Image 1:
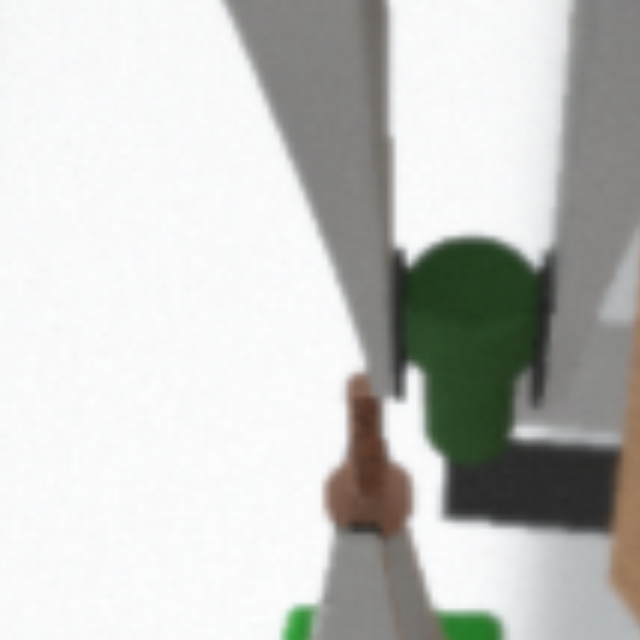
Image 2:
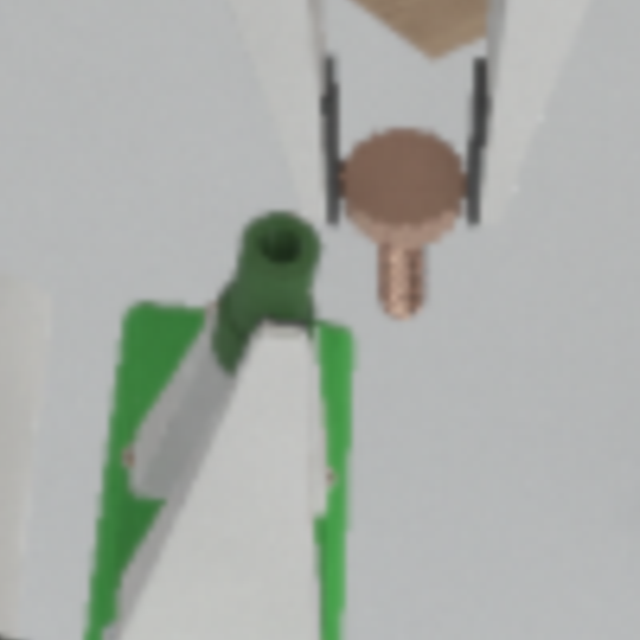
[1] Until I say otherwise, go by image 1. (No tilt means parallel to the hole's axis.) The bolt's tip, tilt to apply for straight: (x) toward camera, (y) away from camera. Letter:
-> x
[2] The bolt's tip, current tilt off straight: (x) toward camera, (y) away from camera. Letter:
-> y
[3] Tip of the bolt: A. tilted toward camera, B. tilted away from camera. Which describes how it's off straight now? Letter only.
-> B
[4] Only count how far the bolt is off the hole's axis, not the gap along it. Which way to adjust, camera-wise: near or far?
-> Near.
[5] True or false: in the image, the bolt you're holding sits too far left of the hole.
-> True
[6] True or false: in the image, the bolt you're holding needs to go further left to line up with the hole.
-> False
